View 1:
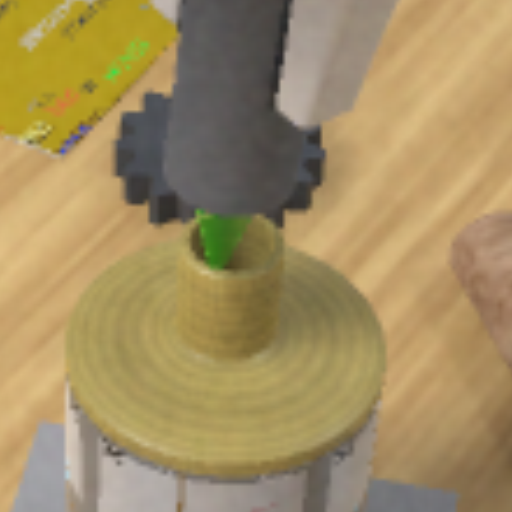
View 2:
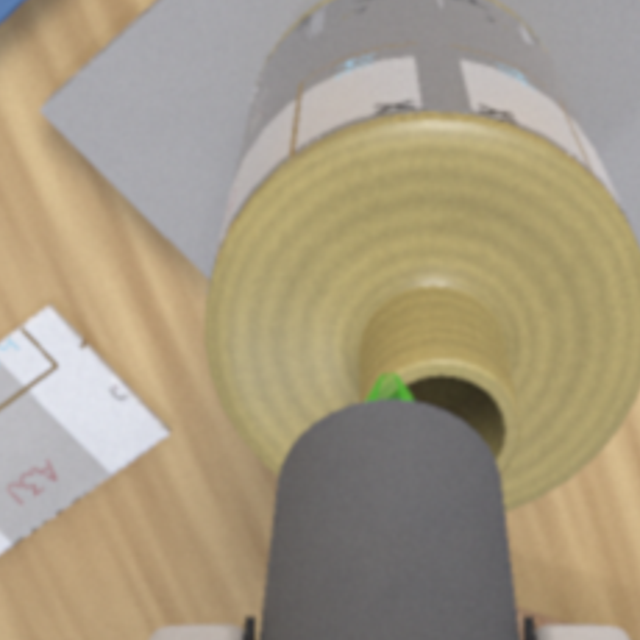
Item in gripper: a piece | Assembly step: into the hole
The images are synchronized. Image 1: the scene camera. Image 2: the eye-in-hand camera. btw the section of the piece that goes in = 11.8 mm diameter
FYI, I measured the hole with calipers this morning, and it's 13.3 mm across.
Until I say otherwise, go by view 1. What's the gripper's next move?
Swing the piece's back end 4° left, pivoting on its leading end. Move the piece 2.2 mm right and 8.9 mm farther from the camera. Then guide it straight in.
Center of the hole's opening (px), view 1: (232, 241)
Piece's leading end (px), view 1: (216, 265)
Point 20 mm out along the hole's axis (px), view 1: (238, 142)
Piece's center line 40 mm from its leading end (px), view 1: (248, 50)
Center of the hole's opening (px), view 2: (440, 433)
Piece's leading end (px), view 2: (389, 382)
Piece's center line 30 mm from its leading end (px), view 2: (389, 587)
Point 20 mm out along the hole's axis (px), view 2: (452, 548)
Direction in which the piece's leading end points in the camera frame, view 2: [0.00, -0.43, 0.90]
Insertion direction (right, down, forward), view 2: [-0.02, -0.37, 0.93]
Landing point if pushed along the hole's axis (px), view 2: (388, 367)
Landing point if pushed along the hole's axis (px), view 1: (215, 280)
